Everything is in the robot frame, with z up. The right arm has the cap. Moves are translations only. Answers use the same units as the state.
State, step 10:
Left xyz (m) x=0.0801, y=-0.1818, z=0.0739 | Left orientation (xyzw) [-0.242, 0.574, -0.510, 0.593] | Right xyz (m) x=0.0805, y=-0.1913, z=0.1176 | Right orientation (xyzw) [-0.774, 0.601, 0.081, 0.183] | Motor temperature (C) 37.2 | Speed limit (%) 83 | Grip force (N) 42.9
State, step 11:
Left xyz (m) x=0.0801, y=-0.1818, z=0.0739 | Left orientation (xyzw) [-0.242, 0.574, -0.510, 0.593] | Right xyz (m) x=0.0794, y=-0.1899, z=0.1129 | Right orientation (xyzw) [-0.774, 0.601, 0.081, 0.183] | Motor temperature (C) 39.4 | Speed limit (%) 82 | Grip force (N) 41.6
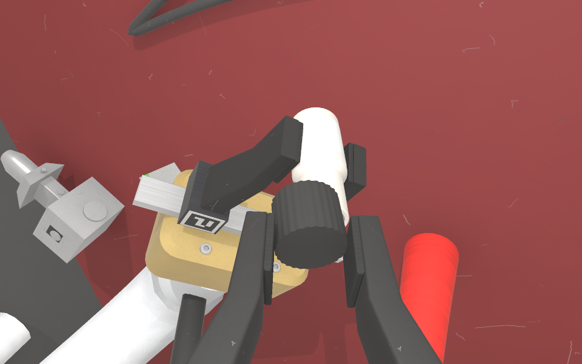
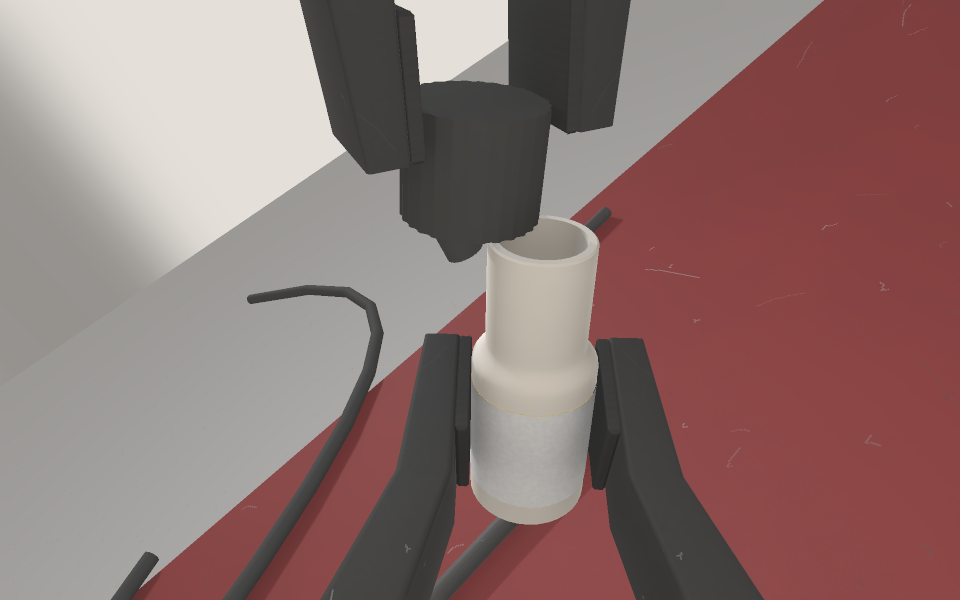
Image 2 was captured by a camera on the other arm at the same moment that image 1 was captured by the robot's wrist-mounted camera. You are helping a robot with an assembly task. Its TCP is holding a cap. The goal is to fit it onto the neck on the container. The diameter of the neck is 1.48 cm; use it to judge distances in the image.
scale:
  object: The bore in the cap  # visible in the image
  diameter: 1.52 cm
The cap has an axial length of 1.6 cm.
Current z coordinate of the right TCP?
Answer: 0.1129
